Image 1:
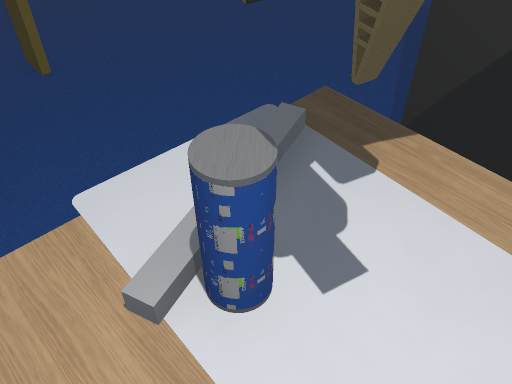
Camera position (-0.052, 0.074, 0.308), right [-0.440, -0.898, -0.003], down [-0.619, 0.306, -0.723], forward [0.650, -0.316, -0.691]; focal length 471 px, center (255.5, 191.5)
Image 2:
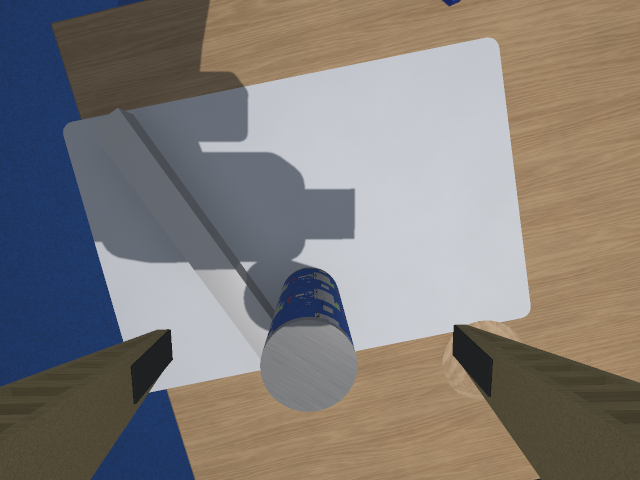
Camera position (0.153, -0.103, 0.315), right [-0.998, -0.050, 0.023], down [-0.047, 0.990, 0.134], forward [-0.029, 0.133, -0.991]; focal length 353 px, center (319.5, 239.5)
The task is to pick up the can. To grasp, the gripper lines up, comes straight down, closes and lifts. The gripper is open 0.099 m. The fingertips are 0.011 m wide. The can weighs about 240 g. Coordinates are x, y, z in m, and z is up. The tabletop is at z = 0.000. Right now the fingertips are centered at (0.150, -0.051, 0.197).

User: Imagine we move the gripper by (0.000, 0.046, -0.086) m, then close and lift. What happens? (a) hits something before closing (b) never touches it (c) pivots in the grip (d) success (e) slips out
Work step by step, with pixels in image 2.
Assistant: Open fingertips: (228, 355) and (390, 352)
Their height above the table: 0.111 m
Way in: clear.
The fingers overlap it by 0.023 m from their tips.
Width at the pads: 0.052 m
Once gripped, the pads press on it head-on.
Weight: about 240 g
Center of mass: (309, 321), 0.004 m horizontally from the middle of where it's gripped
The pads can hold that.
Answer: d

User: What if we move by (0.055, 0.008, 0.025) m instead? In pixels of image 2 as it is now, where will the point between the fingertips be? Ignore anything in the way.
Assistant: (116, 397)

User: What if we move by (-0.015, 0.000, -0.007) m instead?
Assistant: (352, 335)

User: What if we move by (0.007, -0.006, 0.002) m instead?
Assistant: (294, 326)
